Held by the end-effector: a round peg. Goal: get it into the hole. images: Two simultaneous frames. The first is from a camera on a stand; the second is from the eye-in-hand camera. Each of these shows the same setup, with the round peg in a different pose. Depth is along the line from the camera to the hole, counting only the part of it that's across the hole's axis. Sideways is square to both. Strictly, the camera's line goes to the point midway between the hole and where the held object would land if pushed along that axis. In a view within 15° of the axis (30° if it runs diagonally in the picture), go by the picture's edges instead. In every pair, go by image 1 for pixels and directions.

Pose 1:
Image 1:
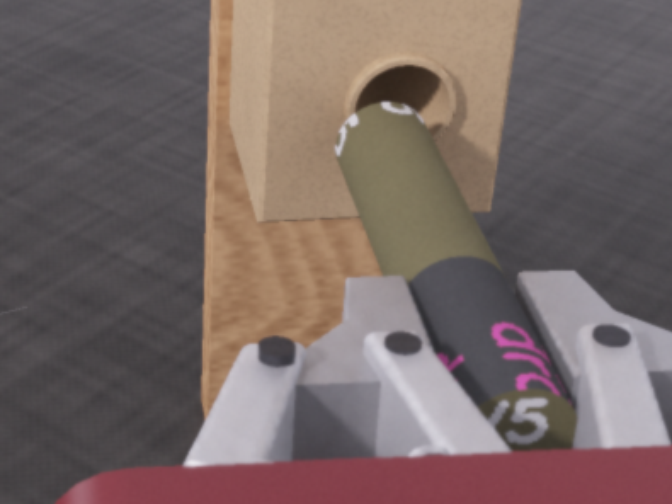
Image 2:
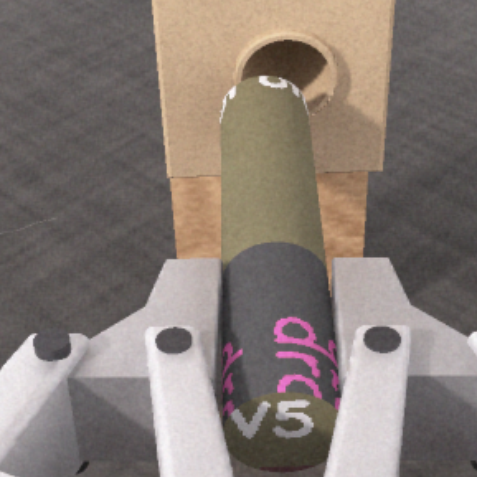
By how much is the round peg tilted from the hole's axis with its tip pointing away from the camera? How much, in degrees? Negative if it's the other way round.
0
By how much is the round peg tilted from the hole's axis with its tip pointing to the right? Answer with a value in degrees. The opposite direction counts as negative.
0
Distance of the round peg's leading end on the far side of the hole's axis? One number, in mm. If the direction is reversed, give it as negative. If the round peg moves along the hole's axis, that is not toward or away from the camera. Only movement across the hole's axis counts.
2
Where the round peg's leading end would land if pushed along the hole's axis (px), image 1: (375, 131)
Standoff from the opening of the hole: 4 mm

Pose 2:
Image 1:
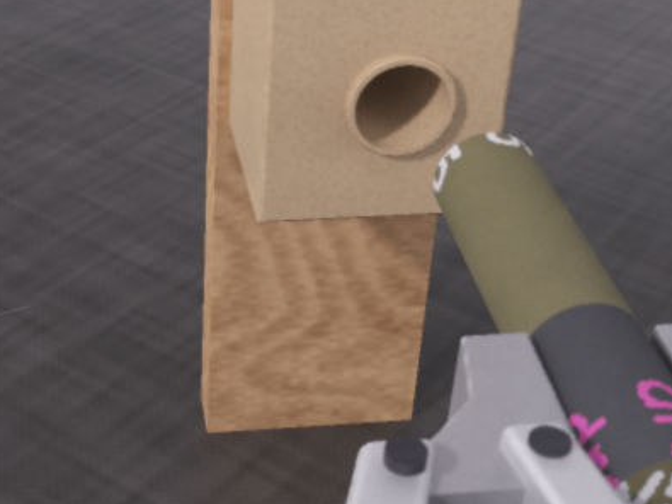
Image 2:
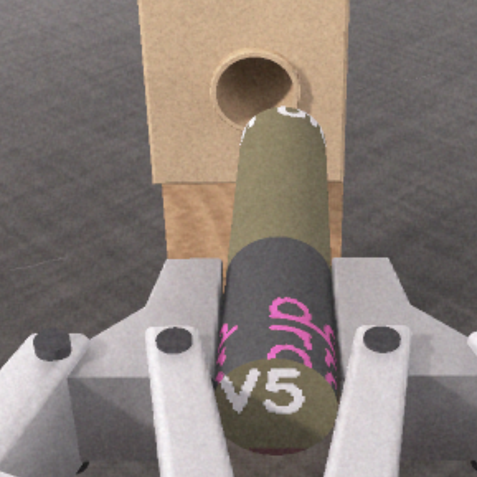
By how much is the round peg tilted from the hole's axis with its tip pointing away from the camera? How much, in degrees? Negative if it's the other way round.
2
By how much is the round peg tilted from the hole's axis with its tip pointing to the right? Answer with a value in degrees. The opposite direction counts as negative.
0
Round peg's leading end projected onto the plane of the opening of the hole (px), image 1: (436, 92)
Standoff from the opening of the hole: 28 mm

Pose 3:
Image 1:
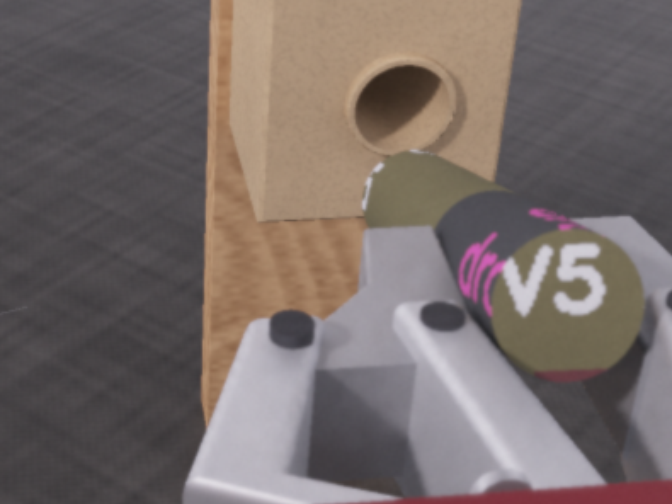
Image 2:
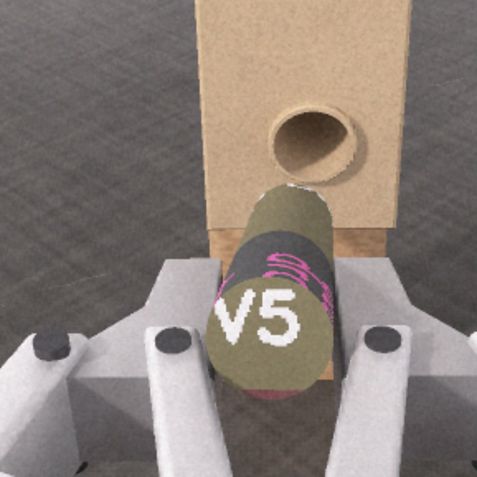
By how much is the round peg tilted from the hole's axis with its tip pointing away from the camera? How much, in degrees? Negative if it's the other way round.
22
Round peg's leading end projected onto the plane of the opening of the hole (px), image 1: (373, 116)
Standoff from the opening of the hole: 27 mm

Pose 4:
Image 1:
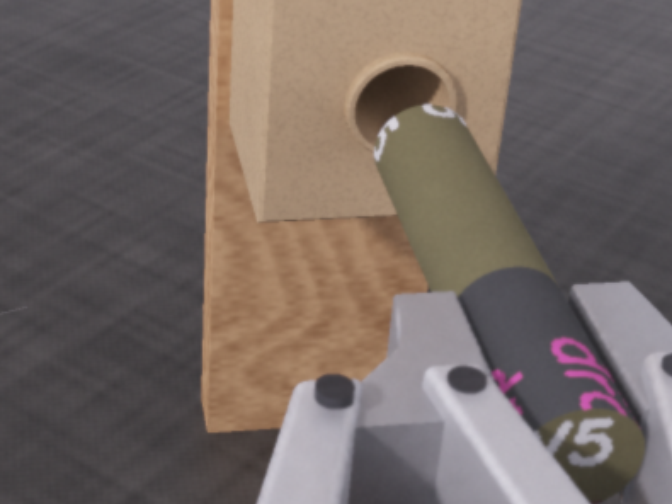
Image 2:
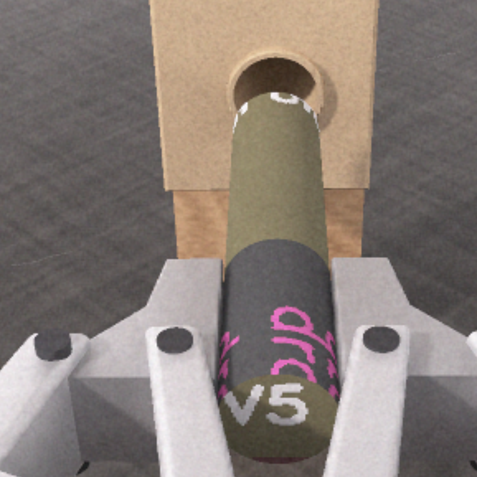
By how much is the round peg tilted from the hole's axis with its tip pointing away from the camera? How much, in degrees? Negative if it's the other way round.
0
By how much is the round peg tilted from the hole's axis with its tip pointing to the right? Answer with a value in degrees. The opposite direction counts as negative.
0
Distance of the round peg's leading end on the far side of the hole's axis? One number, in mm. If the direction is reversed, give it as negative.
0
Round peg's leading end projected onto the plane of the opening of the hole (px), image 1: (402, 108)
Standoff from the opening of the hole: 13 mm
